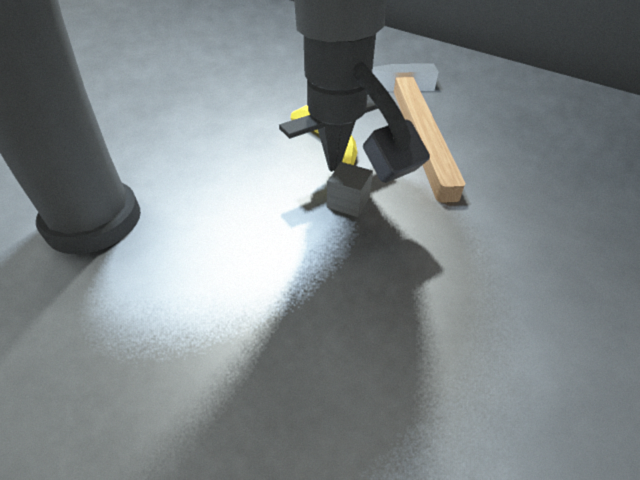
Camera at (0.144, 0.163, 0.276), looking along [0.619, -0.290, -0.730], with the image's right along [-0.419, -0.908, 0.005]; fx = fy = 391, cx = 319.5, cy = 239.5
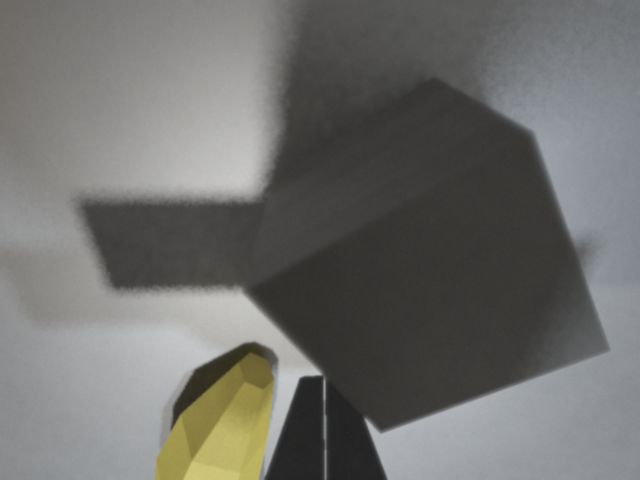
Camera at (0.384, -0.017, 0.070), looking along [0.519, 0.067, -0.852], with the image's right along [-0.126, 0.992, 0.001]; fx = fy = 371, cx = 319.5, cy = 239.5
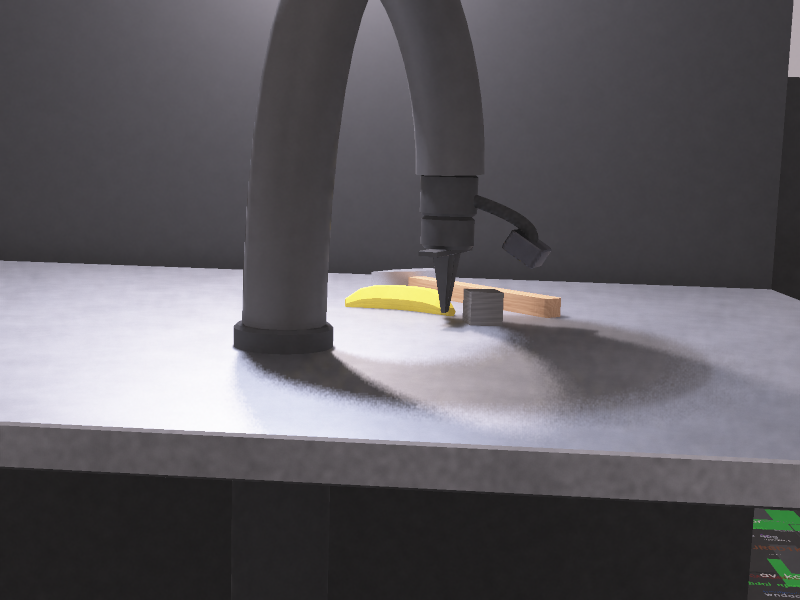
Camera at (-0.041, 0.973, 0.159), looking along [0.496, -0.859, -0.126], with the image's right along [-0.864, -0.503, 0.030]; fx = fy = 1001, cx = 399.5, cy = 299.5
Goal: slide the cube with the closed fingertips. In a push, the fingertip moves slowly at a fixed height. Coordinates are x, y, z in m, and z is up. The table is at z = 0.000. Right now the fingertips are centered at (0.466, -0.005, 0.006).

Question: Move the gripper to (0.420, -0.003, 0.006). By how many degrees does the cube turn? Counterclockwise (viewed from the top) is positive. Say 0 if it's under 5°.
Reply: 0
